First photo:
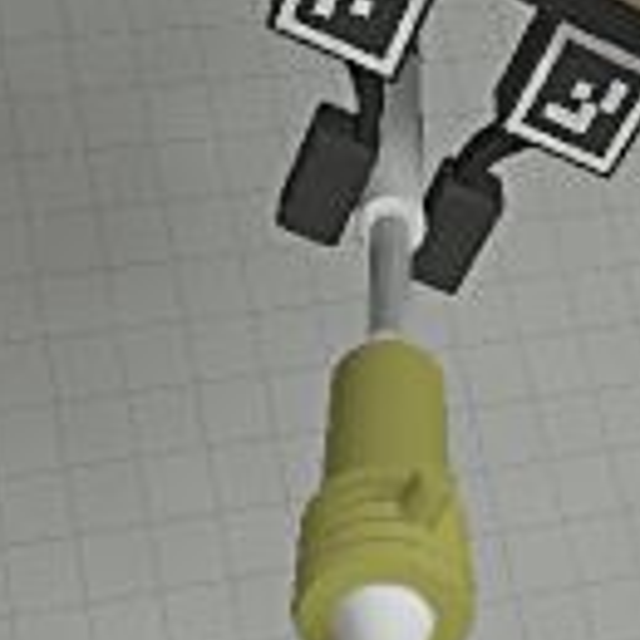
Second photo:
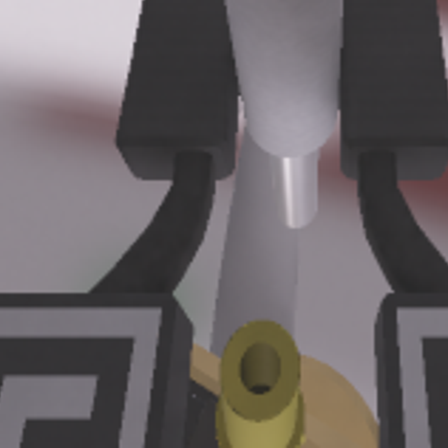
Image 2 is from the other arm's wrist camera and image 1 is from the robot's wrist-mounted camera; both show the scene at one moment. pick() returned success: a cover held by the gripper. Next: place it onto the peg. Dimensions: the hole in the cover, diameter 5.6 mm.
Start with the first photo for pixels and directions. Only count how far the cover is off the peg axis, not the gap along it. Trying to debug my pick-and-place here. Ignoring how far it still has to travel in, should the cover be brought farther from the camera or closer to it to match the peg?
Farther
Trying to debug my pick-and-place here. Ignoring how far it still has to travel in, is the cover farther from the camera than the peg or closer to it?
Closer
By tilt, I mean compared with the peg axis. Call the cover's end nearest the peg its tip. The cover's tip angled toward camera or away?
away
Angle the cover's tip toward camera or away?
toward
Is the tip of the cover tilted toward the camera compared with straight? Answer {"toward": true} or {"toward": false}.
{"toward": false}
